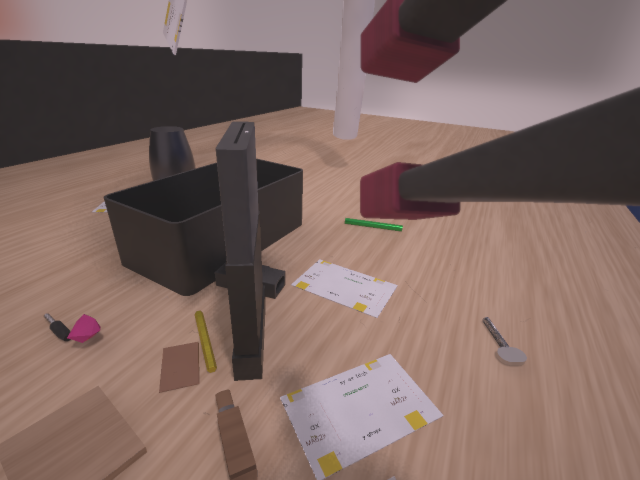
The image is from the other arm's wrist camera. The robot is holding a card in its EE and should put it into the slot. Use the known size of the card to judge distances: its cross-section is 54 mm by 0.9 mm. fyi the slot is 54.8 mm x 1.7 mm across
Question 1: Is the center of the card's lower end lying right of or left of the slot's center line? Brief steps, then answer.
Tip at [168, 42], slot at [240, 132]
Gap along the axis ≈ 42.0 mm
Pushed straight in, it lands at [181, 137]
Its miss has a component of 58.5 px left
Scale that way ≈ 1.95 px/mm
Offset = 58.5 / 1.95 = 30.0 mm
Answer: Left
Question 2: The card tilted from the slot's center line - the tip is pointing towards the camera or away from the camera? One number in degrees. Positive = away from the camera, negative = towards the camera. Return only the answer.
+6
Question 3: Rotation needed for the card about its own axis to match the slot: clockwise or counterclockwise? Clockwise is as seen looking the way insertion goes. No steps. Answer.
Clockwise
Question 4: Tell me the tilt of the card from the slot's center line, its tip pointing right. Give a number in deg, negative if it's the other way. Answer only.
-20
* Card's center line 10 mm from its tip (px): [173, 18]
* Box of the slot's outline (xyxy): [233, 123, 245, 143]
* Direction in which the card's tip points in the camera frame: [-0.40, 0.81, 0.43]
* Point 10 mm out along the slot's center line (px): [239, 113]
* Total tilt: 21°
